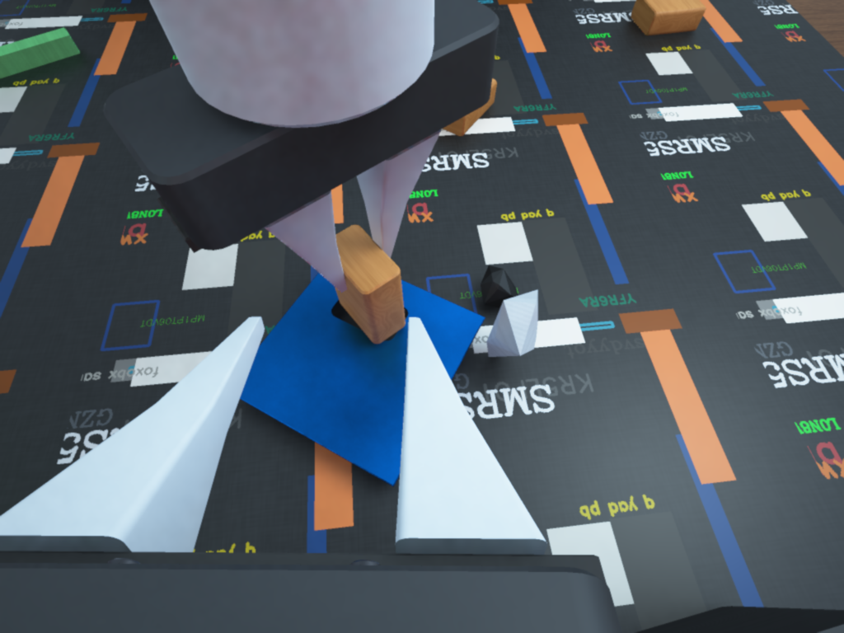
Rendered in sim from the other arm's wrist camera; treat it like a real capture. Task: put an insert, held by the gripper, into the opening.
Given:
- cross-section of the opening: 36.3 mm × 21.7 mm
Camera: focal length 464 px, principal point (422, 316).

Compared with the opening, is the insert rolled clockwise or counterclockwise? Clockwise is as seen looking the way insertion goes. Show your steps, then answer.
Across its lower end, its midline runs from (357, 322) to (386, 302)
Matched to the opening, that would run from (362, 326) to (381, 299)
So it's rolled about 23° clockwise
Answer: Clockwise
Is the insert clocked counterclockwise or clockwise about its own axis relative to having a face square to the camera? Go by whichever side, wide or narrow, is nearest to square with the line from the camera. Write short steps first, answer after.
Across its lower end, its midline runs from (357, 322) to (386, 302)
Square to the camera, that would run from (354, 316) to (389, 308)
So it's rolled about 25° counterclockwise
Answer: Counterclockwise
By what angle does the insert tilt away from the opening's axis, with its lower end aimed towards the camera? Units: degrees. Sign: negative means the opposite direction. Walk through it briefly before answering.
Lower end at (372, 312)
30 mm back along its center line: (364, 278)
If it were straight, that would be at (366, 277)
The difference has a component of 0.9 px towards the camera
At about 1.81 px/mm, that's 0.9 / 1.81 = 0.5 mm
Its back end leans asin(0.5 / 30) = 1° that way, so its lower end points away from the camera
Answer: -1
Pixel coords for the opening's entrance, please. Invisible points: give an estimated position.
(369, 311)
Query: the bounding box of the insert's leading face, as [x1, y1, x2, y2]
[339, 282, 405, 344]
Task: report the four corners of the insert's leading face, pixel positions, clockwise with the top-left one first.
(339, 300), (368, 282), (405, 324), (376, 344)
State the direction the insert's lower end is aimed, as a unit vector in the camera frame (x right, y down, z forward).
[0.02, 0.49, 0.87]
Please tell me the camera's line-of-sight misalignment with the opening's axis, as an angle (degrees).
32
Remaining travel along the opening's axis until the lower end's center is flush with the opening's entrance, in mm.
1.5 mm
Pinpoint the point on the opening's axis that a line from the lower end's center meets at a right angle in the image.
(369, 310)
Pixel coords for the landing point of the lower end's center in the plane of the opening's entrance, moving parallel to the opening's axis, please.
(372, 313)
